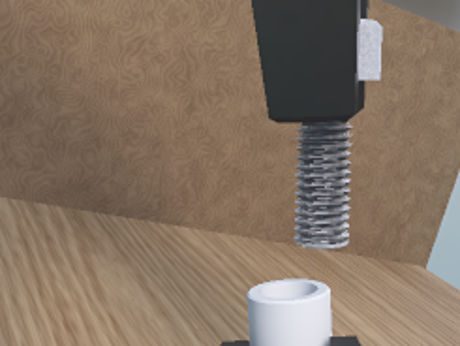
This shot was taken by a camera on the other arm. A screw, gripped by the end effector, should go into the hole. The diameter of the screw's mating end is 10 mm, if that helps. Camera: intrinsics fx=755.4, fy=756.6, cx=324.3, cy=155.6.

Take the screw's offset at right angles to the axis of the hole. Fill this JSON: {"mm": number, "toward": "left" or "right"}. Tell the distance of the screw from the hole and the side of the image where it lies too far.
{"mm": 6.3, "toward": "right"}
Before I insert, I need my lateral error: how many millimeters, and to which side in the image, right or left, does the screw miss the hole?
6.3 mm, right
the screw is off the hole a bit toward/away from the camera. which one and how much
toward, 2.5 mm
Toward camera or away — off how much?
2.5 mm toward the camera.
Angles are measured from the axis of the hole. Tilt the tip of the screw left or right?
Right
